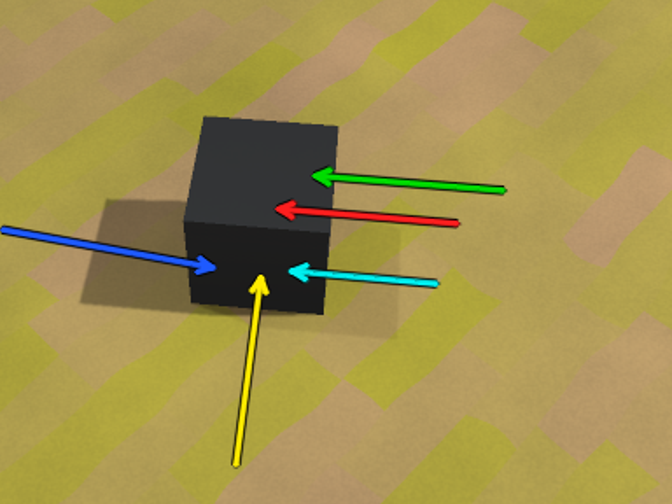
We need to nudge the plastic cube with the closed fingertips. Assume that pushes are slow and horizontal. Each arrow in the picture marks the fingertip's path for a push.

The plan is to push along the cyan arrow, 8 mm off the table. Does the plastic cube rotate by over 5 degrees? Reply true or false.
true
